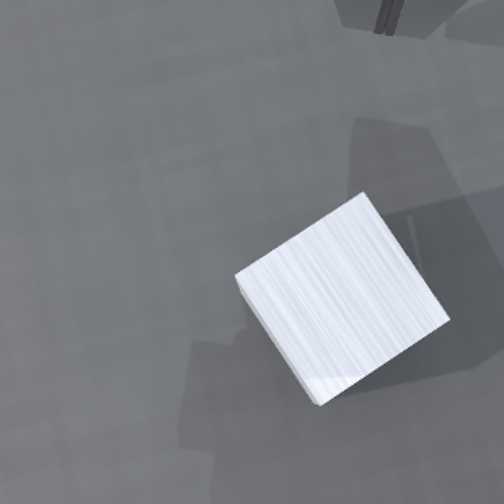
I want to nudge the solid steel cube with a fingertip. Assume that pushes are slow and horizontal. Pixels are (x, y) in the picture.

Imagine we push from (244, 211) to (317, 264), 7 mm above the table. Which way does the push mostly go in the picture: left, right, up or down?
right

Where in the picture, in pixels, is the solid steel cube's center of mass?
(336, 305)

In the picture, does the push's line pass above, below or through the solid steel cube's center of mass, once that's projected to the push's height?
Above it

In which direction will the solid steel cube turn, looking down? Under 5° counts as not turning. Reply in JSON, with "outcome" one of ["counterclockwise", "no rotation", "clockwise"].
{"outcome": "clockwise"}
